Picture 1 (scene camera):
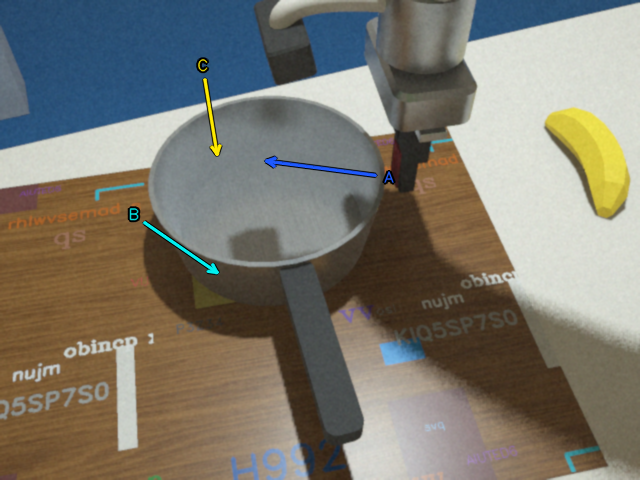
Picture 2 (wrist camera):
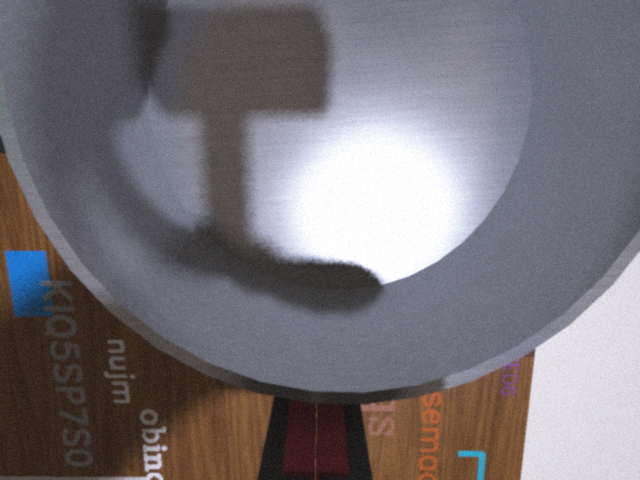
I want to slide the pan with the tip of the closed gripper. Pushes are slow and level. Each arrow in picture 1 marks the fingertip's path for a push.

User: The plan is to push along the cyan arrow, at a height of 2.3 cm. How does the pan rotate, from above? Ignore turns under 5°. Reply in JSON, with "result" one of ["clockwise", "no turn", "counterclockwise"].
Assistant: {"result": "counterclockwise"}
